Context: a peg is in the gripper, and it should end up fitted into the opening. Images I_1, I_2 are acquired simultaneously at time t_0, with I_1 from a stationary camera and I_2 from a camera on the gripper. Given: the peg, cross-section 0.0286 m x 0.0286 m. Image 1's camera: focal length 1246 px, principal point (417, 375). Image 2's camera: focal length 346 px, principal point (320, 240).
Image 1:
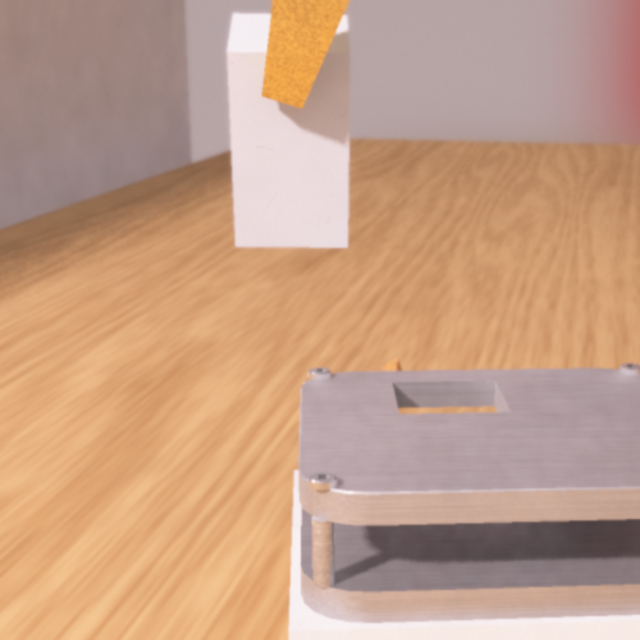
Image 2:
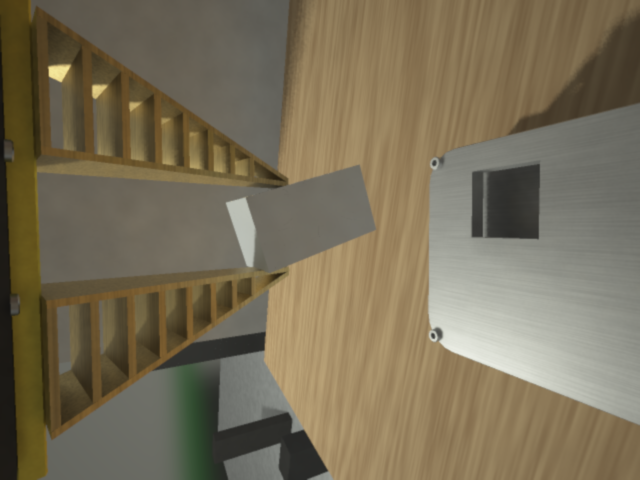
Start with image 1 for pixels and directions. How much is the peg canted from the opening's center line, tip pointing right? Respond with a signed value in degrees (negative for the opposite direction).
-1

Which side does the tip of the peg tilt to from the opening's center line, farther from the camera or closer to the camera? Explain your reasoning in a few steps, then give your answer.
If it were straight, the peg would be seen about 81° from end-on
It's seen about 63° from end-on
Its rear end leans 81 - 63 = 18° closer to the camera, so its tip points farther from the camera
=> farther
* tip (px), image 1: (292, 222)
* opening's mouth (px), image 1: (449, 396)
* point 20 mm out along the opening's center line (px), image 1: (450, 326)
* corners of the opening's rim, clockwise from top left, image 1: (392, 382), (495, 380), (511, 412), (399, 413)
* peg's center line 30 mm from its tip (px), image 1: (290, 115)
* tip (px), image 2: (349, 200)
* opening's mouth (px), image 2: (502, 202)
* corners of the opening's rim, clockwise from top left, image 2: (472, 171), (540, 160), (538, 239), (471, 237)
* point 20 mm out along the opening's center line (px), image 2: (470, 200)
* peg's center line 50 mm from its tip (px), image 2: (248, 234)
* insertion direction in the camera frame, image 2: [0.88, -0.02, 0.47]
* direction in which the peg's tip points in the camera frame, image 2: [0.84, -0.32, 0.44]
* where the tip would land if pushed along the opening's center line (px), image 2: (427, 203)
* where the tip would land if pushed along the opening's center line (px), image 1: (295, 396)

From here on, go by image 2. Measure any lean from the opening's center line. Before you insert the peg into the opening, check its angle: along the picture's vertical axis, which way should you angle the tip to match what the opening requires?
Down
